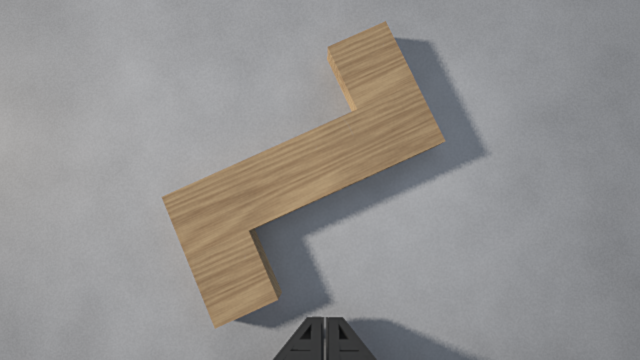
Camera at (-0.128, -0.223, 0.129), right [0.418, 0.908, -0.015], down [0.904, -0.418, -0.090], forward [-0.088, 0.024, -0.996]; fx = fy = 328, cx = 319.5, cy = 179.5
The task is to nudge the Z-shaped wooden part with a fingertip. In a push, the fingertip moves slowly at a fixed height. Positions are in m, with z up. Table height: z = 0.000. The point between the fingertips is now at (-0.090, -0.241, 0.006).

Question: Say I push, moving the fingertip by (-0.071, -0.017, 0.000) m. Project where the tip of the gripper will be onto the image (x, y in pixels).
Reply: (207, 167)

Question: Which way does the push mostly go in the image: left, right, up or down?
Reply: up

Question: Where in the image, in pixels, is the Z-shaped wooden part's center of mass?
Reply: (304, 170)

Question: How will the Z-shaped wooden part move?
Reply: It slides, and turns clockwise by about 40° (seen from above).
